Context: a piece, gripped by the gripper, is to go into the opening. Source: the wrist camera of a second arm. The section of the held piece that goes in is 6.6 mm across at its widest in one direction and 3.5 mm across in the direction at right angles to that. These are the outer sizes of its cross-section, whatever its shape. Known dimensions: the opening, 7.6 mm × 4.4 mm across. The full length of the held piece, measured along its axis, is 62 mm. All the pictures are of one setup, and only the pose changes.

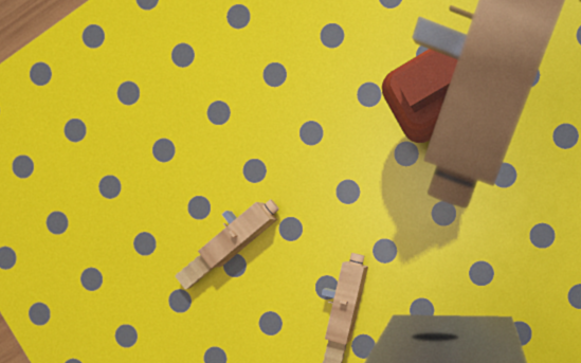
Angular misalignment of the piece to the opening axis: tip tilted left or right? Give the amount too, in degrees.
20° left
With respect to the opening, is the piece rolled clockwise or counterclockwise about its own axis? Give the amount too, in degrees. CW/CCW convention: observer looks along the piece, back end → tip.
3° counterclockwise
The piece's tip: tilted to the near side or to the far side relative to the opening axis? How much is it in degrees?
8° to the far side
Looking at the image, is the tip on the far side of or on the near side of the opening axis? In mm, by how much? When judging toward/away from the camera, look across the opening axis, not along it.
0.1 mm to the near side
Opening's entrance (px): [434, 336]
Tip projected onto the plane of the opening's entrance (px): [446, 337]
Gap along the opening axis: 21.7 mm

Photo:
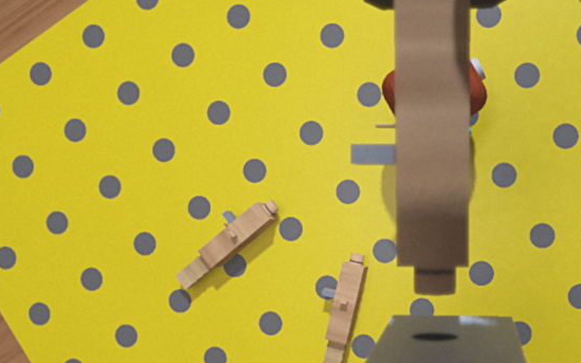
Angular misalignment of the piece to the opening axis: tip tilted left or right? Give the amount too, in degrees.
0°
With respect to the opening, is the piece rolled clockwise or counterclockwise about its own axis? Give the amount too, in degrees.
0°
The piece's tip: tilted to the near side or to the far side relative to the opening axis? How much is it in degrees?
0°
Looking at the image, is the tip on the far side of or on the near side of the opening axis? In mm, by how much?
0.0 mm
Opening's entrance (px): [434, 336]
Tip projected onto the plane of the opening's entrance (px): [434, 336]
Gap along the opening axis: 7.1 mm

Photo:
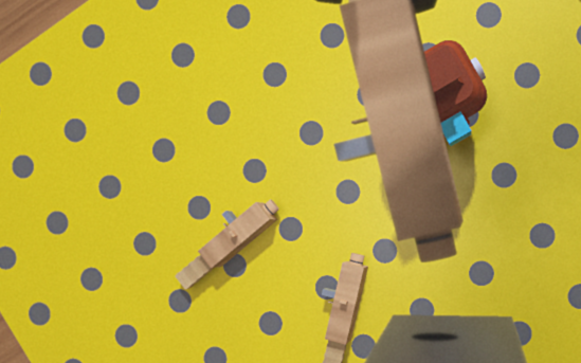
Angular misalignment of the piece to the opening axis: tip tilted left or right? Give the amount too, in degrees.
13° right
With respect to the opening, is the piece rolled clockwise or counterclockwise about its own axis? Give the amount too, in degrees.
2° clockwise
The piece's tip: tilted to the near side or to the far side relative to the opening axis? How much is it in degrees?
1° to the far side
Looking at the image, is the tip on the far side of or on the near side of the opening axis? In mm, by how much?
8.8 mm to the far side
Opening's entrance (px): [434, 336]
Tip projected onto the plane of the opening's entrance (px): [438, 321]
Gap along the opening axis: 11.4 mm

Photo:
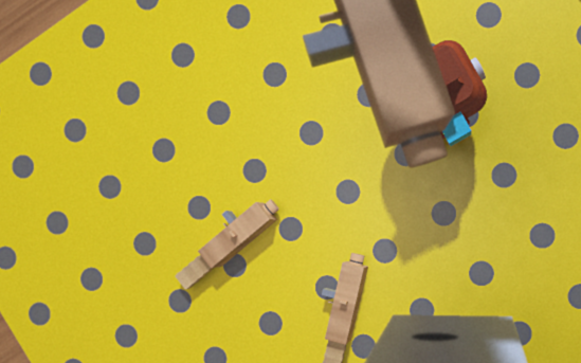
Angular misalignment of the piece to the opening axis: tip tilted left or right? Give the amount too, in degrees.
19° right
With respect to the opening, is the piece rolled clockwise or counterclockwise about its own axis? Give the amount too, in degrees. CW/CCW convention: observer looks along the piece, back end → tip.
14° counterclockwise
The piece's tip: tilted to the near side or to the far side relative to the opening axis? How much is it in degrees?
6° to the near side
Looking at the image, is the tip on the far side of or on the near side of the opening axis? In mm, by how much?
2.7 mm to the far side
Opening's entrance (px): [434, 336]
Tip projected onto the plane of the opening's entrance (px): [429, 331]
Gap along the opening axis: 27.9 mm

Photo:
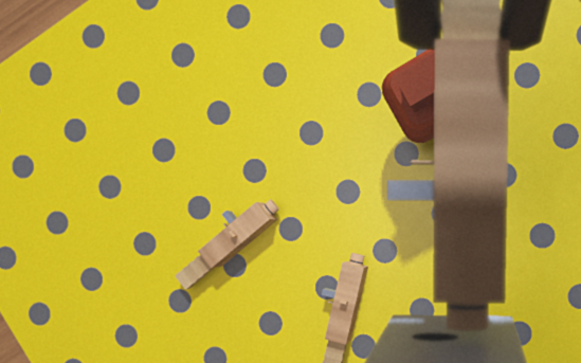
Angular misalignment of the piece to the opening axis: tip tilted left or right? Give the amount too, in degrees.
0°
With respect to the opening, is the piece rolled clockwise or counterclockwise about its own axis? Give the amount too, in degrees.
3° counterclockwise
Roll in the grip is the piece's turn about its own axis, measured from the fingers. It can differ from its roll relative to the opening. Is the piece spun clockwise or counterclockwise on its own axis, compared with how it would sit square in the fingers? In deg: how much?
0°
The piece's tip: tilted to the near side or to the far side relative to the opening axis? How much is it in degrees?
2° to the near side
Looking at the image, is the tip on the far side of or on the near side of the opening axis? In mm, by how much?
0.4 mm to the near side
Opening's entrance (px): [434, 336]
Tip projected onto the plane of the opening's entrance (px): [467, 337]
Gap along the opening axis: 1.6 mm

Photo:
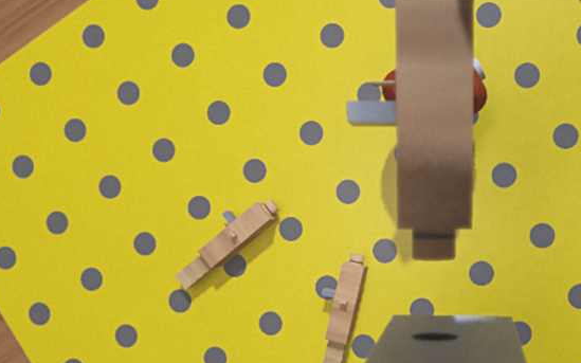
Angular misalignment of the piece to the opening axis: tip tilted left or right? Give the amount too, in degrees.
0°
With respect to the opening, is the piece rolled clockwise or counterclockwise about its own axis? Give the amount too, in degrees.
6° counterclockwise
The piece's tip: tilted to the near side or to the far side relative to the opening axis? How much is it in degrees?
0°
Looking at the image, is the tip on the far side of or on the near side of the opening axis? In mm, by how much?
1.9 mm to the near side
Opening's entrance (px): [434, 336]
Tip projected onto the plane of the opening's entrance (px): [434, 340]
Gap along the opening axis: 12.9 mm

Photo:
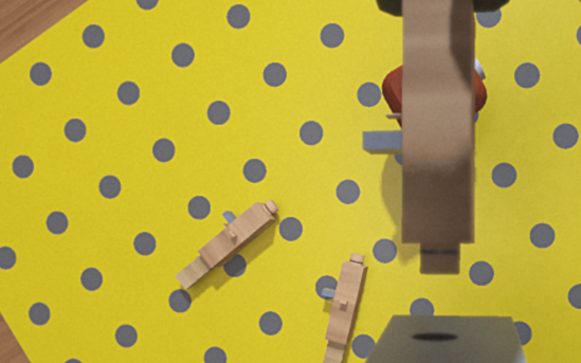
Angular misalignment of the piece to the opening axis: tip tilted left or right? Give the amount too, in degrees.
0°
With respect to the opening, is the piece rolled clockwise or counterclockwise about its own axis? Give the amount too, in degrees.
5° clockwise
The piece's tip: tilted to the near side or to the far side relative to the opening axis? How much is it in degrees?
6° to the near side
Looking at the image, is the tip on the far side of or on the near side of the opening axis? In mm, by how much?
2.9 mm to the far side
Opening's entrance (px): [434, 336]
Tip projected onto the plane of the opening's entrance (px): [439, 331]
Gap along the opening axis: 9.7 mm

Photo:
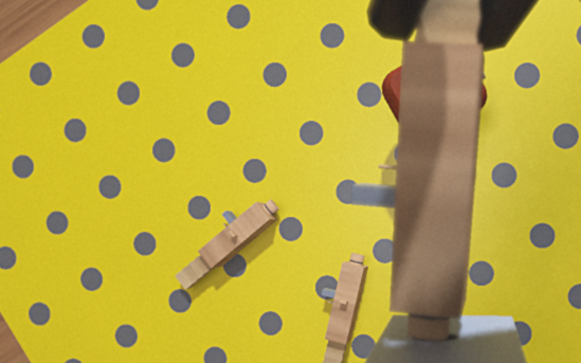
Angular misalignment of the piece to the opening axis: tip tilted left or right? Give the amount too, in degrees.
4° left
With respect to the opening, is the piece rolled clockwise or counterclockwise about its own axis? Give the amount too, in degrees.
4° clockwise
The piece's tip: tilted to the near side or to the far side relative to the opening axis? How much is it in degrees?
4° to the far side
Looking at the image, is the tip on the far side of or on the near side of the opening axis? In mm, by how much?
0.7 mm to the near side
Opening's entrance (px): [434, 336]
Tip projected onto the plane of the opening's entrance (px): [427, 338]
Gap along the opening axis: 0.4 mm
